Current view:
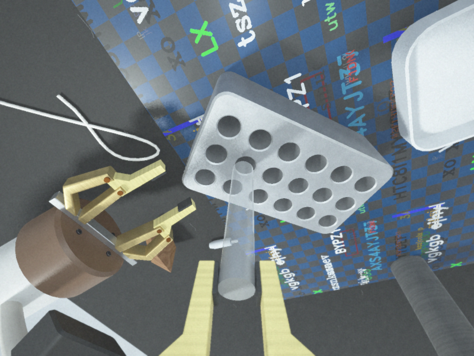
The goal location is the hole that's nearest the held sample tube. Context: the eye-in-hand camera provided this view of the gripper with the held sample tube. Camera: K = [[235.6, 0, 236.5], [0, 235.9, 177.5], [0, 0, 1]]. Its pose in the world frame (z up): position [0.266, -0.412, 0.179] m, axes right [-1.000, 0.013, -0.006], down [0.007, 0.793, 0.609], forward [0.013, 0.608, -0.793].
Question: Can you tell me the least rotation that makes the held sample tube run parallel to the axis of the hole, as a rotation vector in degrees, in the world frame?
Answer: [-6, -2, 0]
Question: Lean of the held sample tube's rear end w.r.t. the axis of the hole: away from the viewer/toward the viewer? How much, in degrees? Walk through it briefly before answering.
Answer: If it were straight, the held sample tube would be seen about 35° from end-on
It's seen about 30° from end-on
Its rear end leans 35 - 30 = 5° toward the viewer, so its tip points away from the viewer
So: 5° toward
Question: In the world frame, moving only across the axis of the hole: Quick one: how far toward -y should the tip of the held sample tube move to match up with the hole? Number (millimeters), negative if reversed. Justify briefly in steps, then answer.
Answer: Move to the right ≈ 2.1 mm, along [-1.00, -0.03, 0.00]
Move away from the viewer ≈ 4.4 mm, along [-0.03, 1.00, 0.00]
y: 2.1 × -0.03 + 4.4 × 1.0 = 4.3 mm
So: -4.3
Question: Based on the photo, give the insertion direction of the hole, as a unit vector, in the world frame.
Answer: [0.00, 0.00, -1.00]
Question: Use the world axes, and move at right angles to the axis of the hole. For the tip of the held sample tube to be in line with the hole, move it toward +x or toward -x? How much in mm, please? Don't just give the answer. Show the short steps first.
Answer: Move to the right ≈ 2.1 mm, along [-1.00, -0.03, 0.00]
Move away from the viewer ≈ 4.4 mm, along [-0.03, 1.00, 0.00]
x: 2.1 × -1.0 + 4.4 × -0.03 = -2.2 mm
So: 2.2 mm -x
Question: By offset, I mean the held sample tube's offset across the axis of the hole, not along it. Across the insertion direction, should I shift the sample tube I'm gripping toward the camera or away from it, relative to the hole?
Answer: I should shift it away from the camera.
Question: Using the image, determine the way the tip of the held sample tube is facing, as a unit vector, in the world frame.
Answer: [-0.04, 0.10, -0.99]
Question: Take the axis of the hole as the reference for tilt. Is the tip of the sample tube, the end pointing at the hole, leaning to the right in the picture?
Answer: Yes
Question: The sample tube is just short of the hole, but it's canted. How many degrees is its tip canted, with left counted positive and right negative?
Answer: -2°
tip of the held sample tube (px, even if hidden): [242, 169]
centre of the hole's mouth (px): [245, 166]
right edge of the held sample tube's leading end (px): [252, 169]
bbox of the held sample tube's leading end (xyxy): [233, 161, 252, 177]
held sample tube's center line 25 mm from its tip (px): [241, 187]
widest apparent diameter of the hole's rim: 21 px
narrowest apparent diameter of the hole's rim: 17 px
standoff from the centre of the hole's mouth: 10.9 mm
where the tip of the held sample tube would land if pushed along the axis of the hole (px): [242, 161]
